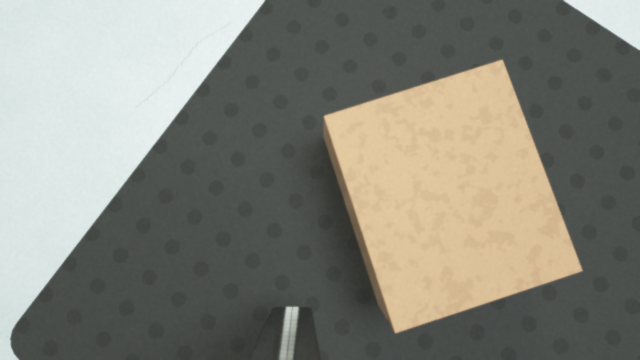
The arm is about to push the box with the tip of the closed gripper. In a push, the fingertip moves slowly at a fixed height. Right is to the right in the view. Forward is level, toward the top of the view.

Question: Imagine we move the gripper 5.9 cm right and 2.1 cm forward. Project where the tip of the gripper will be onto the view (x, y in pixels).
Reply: (459, 250)

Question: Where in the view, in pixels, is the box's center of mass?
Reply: (434, 193)

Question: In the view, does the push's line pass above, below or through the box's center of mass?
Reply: Below it

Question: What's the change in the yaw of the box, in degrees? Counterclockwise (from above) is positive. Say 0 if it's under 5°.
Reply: 34
